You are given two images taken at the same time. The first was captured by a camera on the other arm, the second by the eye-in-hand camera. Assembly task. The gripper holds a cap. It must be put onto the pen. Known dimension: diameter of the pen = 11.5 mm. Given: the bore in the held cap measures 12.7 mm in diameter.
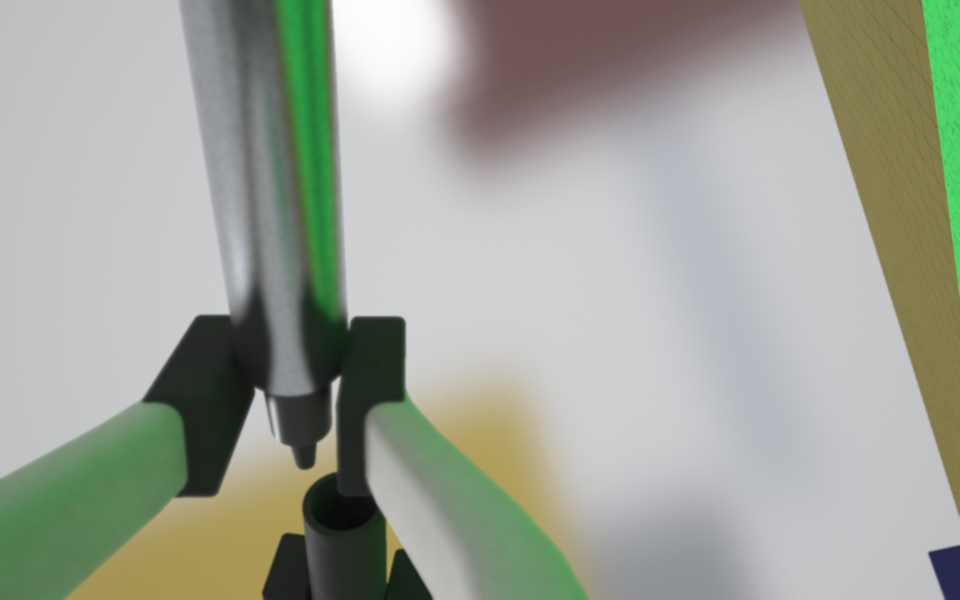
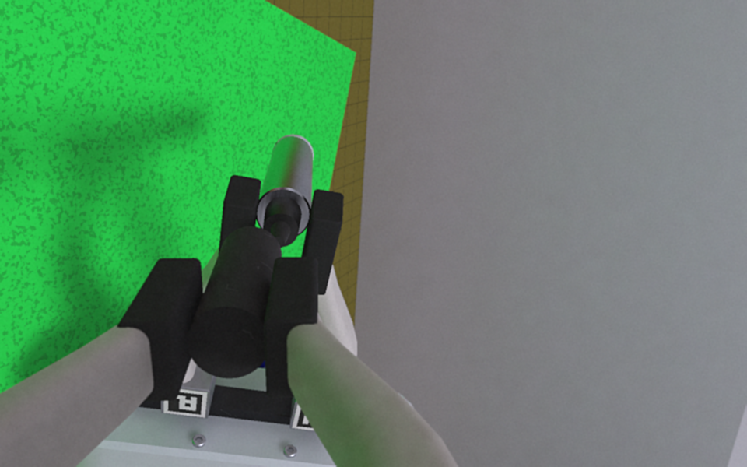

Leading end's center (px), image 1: x=344, y=502
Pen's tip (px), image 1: x=305, y=462
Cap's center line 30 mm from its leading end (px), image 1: x=349, y=590
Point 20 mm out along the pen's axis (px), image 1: x=312, y=529
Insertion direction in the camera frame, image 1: [0.07, -0.77, -0.64]
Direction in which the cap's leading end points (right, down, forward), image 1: [0.07, -0.77, -0.64]
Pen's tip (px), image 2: x=278, y=242
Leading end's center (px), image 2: x=251, y=254
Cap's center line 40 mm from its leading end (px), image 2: x=232, y=326
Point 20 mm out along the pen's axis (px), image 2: x=274, y=270
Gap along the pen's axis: 11.5 mm
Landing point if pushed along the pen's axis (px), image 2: x=255, y=239
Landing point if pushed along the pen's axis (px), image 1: x=341, y=462
